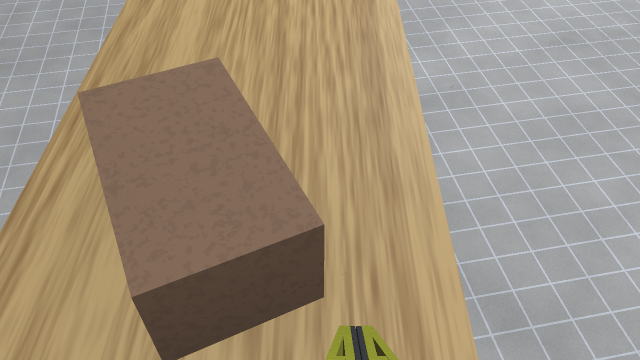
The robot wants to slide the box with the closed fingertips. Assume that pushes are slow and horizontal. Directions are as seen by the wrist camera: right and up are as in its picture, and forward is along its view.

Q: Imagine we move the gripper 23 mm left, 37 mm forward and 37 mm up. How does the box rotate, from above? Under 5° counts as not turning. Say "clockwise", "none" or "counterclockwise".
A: counterclockwise

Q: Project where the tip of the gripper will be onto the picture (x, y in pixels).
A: (287, 216)

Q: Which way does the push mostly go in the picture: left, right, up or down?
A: up

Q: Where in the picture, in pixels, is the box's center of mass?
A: (194, 190)
